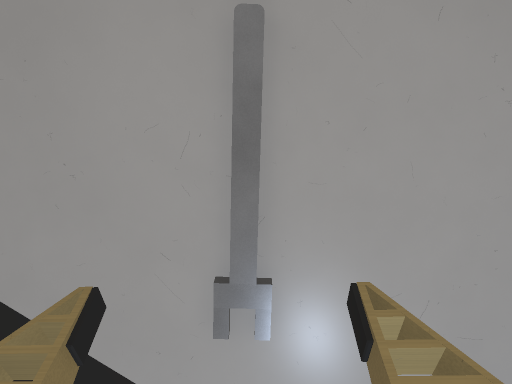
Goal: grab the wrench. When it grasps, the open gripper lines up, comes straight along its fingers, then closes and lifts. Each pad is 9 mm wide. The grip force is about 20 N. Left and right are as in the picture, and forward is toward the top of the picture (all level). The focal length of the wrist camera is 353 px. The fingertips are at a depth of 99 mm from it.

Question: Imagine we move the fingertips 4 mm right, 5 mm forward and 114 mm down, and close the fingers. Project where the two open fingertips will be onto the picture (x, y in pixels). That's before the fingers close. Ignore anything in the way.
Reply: (190, 199) and (306, 197)

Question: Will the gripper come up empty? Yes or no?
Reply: No

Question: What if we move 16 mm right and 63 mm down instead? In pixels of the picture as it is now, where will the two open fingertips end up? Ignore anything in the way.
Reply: (197, 231) and (349, 229)

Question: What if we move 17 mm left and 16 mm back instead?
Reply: (50, 347) and (288, 343)

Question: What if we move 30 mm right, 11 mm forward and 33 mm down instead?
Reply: (220, 227) and (408, 223)

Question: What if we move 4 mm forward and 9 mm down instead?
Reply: (114, 271) and (342, 267)

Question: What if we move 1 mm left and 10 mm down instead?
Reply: (113, 280) and (335, 277)

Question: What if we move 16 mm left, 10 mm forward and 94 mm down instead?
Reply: (147, 196) and (275, 194)
